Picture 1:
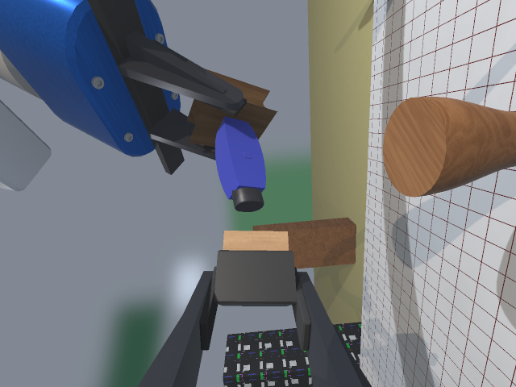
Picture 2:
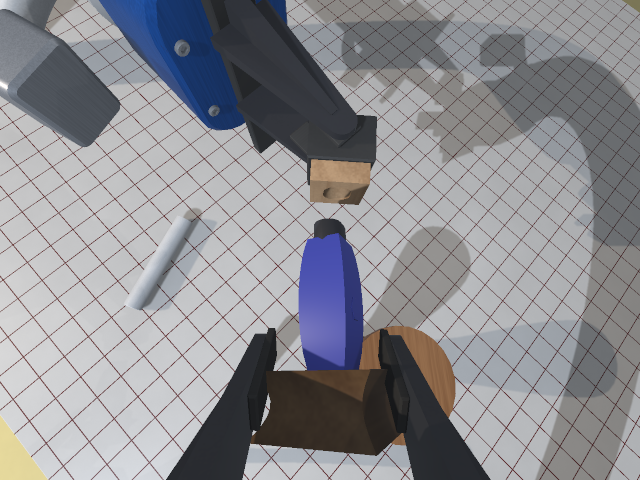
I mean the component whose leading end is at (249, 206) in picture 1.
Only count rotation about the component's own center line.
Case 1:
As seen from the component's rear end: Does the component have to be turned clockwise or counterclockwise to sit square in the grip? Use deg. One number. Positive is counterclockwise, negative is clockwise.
-24

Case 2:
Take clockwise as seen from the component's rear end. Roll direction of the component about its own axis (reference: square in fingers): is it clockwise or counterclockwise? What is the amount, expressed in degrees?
counterclockwise, 24°

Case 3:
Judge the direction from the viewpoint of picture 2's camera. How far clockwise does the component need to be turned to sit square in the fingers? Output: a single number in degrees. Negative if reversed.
24

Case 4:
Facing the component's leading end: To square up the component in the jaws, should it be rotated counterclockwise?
yes
